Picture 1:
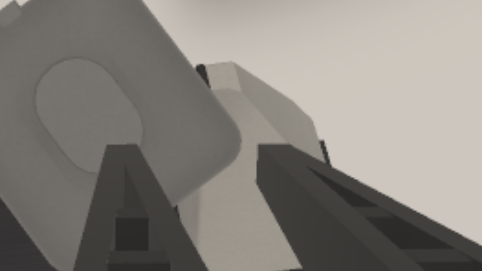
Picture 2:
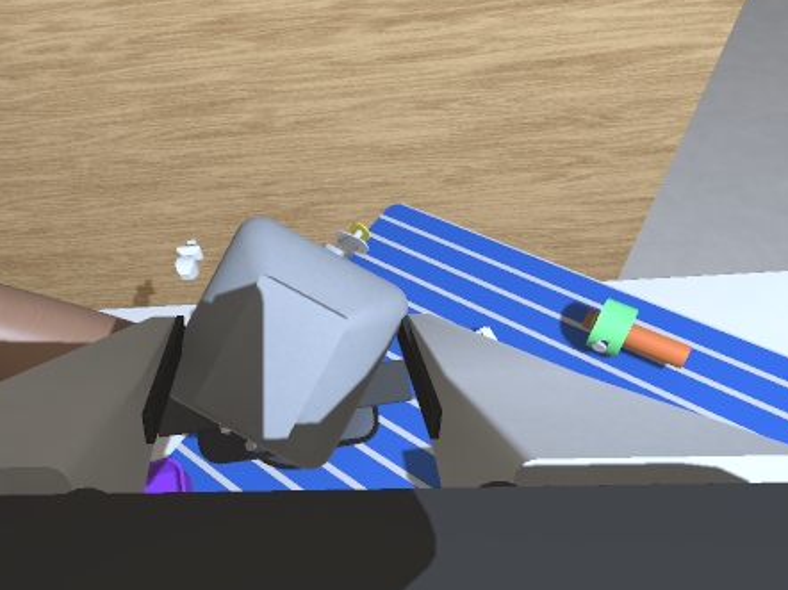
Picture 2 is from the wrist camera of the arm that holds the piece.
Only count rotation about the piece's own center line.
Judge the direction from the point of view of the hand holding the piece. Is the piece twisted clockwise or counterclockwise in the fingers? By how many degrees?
Clockwise, 29°

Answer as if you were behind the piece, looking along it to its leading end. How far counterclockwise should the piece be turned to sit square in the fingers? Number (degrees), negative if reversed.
29
